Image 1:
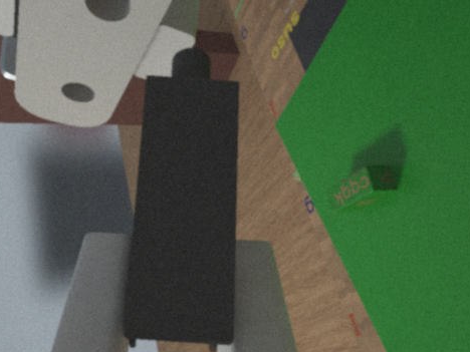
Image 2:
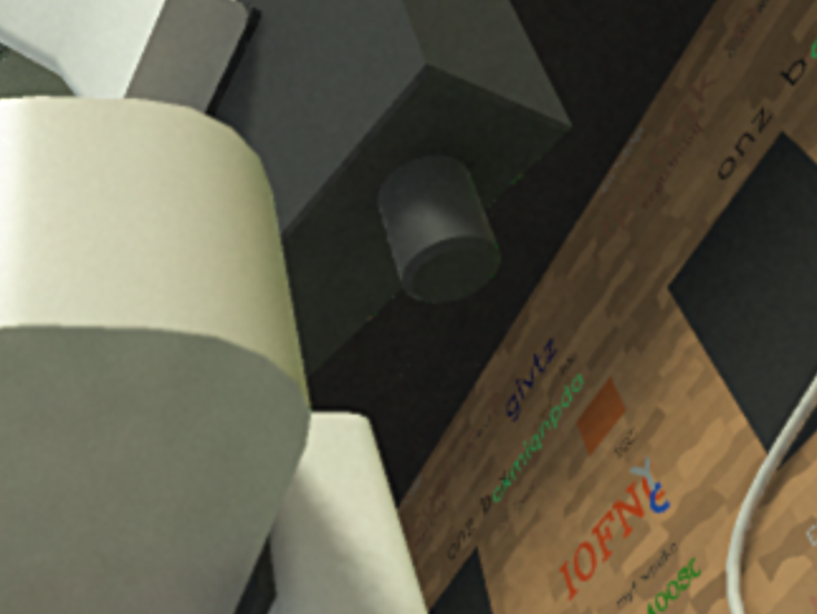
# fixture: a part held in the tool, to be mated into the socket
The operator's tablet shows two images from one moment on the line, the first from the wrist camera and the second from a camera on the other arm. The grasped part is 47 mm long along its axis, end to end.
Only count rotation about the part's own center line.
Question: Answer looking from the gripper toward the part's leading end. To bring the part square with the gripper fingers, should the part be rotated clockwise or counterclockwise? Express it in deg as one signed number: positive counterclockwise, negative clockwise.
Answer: 0

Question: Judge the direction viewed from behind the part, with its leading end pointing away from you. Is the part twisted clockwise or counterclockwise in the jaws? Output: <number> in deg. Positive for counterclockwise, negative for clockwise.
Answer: 0
